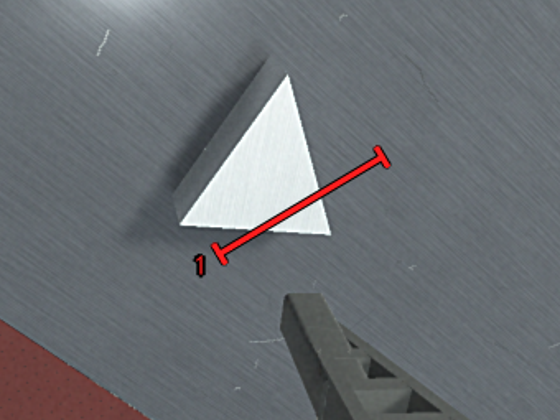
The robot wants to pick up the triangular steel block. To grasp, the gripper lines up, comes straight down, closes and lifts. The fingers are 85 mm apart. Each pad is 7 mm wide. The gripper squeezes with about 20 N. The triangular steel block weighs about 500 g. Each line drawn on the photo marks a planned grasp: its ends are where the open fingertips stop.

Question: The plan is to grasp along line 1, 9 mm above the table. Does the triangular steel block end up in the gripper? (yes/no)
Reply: no
